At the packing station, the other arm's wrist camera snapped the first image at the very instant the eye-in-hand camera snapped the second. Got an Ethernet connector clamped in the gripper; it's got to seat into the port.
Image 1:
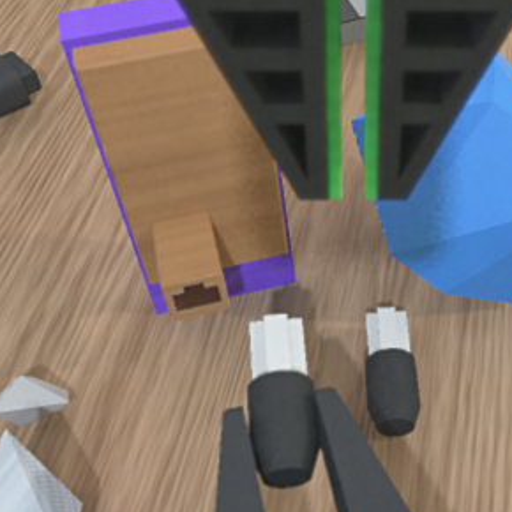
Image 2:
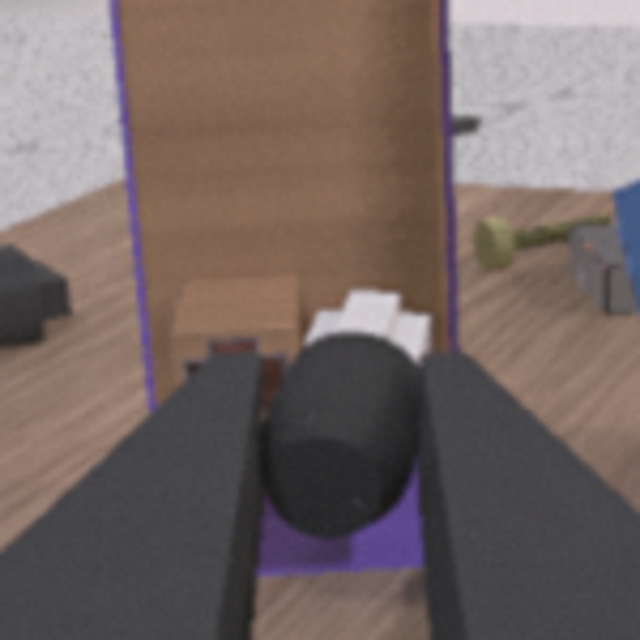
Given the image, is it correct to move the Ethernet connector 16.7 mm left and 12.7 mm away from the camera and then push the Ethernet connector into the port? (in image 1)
No. Swing the Ethernet connector's back end 9.1° right and 2.5° toward the camera, pivoting on its tip. Roll it 3.1° counterclockwise, as seen from its back end. Then make that move, and guide it straight in.
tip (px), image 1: (276, 327)
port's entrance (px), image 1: (196, 298)
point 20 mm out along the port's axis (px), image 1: (209, 362)
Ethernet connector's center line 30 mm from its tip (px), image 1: (285, 449)
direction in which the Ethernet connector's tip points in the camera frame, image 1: [-0.12, -0.79, 0.60]
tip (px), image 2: (374, 341)
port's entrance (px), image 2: (236, 386)
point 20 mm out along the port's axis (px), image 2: (229, 446)
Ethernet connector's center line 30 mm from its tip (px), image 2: (334, 458)
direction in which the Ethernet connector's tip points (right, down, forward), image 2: [0.14, -0.40, 0.91]
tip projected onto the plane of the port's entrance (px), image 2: (368, 278)
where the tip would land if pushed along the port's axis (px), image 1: (255, 250)
